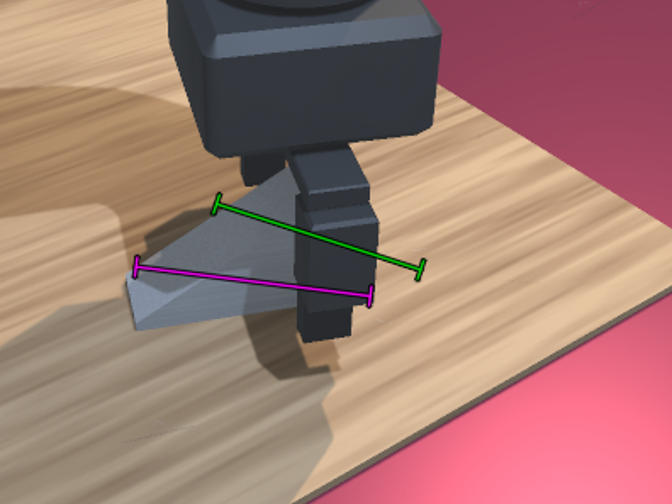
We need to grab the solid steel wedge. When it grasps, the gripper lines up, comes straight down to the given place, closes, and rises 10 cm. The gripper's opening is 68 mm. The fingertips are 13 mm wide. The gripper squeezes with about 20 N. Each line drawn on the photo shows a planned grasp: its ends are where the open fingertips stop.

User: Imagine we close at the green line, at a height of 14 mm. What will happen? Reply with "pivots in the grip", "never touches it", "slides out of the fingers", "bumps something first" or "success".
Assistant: slides out of the fingers
